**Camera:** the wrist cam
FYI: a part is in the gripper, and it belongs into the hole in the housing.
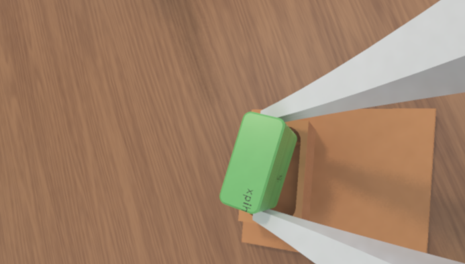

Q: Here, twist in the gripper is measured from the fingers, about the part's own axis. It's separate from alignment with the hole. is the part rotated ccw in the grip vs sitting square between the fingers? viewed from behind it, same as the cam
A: no
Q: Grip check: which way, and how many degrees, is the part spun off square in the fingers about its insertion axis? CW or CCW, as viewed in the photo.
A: CW 13°
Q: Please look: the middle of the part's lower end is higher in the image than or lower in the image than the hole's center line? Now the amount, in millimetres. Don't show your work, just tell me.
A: Higher, 2 mm
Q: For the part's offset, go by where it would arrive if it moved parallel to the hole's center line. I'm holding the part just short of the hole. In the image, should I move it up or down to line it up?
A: down
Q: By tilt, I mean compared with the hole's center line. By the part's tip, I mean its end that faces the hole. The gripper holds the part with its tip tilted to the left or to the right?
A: The tip is tilted to the left.
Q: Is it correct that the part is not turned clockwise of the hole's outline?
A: No
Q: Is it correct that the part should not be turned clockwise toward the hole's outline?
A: Yes
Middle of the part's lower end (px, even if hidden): (270, 167)
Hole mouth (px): (272, 172)
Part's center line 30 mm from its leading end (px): (253, 162)
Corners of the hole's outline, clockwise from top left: (251, 125), (301, 126), (294, 223), (244, 215)
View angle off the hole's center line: 13°
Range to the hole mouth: 15.0 cm
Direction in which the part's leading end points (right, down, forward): [0.40, 0.08, 0.91]
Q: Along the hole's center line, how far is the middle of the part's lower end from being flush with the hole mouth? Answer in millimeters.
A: Hard to tell from nearly end-on: about 0 to 8 mm. A side view would settle it.
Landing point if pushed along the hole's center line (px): (271, 167)
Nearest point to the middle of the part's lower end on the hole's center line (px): (270, 172)
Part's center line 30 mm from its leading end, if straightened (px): (250, 164)
